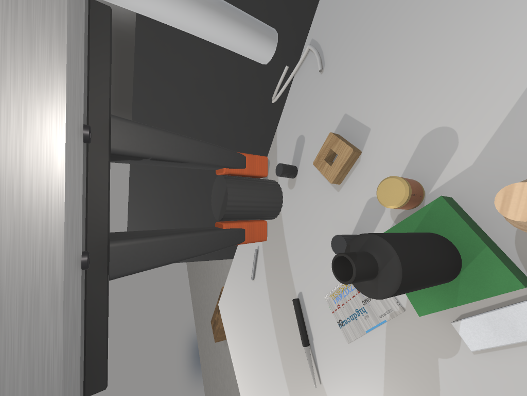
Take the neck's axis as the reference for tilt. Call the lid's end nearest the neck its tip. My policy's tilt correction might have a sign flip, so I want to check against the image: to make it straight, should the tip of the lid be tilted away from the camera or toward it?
The tip should be tilted toward the camera.

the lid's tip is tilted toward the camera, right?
no

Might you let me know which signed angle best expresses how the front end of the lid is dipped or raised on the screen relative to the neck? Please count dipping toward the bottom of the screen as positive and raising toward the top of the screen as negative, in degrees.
-2°

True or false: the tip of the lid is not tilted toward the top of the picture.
False

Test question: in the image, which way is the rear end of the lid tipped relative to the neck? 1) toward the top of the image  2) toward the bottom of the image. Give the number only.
2

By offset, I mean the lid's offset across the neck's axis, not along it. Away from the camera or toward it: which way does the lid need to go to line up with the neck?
toward

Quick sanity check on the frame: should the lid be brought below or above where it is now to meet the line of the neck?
Below

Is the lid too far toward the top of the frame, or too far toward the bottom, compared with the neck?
Too far toward the top
